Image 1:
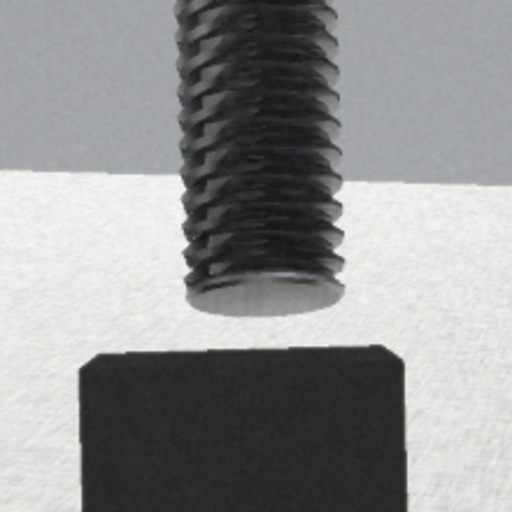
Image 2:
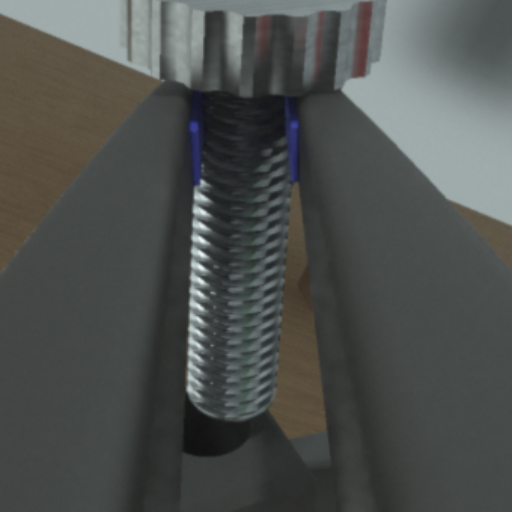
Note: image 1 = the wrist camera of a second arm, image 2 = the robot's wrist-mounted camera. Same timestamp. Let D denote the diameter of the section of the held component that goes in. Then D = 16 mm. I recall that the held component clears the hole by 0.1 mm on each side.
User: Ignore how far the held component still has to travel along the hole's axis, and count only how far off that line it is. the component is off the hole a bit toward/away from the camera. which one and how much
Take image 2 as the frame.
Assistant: away, 1.3 mm
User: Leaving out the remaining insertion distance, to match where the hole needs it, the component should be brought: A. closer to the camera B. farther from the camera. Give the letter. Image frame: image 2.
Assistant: A
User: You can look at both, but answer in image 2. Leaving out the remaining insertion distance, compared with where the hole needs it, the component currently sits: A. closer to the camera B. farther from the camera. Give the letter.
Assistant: B
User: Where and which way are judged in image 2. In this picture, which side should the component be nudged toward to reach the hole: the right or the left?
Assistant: It should be nudged toward the left.
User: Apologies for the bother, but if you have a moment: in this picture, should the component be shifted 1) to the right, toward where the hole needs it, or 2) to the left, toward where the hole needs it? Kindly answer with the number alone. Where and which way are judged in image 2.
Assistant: 2
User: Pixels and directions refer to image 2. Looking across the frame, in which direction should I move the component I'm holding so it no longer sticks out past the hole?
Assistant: To the left.
